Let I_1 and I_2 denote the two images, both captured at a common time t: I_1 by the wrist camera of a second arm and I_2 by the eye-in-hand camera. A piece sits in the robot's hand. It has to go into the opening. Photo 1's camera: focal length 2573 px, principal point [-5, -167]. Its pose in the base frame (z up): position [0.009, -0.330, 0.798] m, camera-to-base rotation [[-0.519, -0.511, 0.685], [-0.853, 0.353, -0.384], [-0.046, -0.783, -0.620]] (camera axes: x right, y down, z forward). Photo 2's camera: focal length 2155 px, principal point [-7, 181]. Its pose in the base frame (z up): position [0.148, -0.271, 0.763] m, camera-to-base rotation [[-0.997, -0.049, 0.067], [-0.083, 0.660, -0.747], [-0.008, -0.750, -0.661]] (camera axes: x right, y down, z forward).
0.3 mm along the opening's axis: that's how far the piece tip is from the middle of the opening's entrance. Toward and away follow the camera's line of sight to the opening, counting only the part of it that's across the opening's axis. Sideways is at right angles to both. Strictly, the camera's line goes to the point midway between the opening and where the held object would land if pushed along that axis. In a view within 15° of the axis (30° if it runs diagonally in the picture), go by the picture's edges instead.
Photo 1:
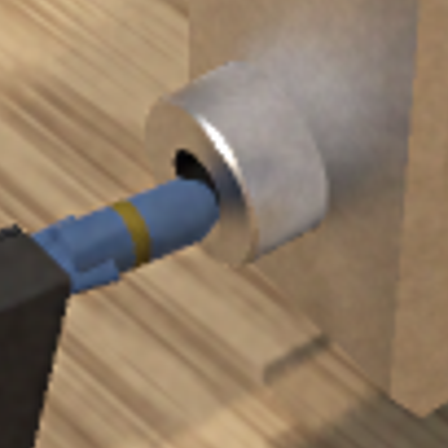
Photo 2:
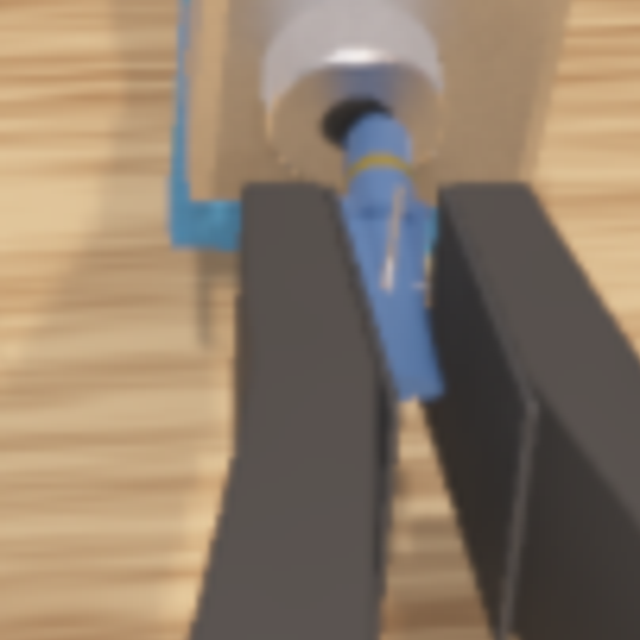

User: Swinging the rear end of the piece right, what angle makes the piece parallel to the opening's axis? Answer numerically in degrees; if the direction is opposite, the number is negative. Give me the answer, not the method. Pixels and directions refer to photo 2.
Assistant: 3
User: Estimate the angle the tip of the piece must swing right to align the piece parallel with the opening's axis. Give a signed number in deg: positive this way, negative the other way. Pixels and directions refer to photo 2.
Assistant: -3
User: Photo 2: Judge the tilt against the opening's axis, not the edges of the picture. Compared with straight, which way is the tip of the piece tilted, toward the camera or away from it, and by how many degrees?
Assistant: Away from the camera, 5°
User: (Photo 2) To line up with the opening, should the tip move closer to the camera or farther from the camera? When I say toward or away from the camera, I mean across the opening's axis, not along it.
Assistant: closer
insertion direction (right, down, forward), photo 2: [0.05, -0.66, 0.75]
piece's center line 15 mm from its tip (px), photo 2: [382, 239]
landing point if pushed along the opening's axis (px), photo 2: [377, 128]
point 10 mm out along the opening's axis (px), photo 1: [96, 237]
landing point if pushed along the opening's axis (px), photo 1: [210, 201]
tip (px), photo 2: [378, 131]
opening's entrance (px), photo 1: [196, 184]
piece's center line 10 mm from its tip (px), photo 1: [102, 244]
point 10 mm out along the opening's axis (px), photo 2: [366, 202]
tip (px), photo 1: [207, 202]
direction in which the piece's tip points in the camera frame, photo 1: [0.87, -0.28, 0.40]
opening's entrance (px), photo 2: [356, 124]
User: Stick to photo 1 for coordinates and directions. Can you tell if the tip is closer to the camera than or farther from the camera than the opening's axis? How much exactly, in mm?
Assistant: 1 mm closer
